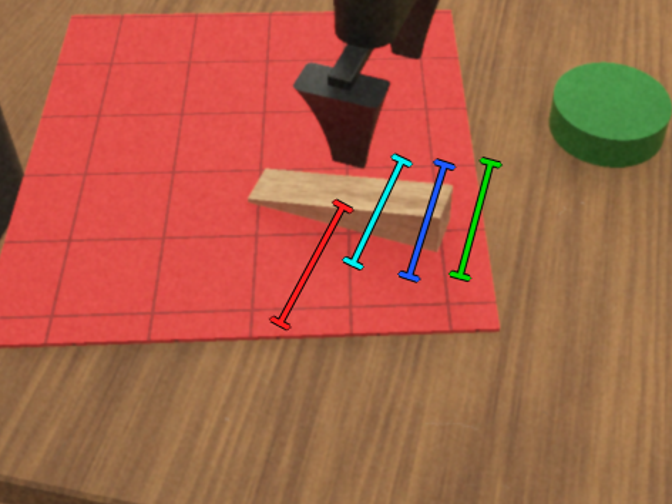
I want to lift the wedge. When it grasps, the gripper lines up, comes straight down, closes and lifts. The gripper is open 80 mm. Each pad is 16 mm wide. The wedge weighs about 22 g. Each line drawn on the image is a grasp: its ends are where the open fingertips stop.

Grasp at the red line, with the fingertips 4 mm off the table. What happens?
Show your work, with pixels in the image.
Open fingertips: (280, 323) and (342, 206)
Way in: a finger hits the wedge at (355, 191).
Answer: A finger hits the wedge on the way in.
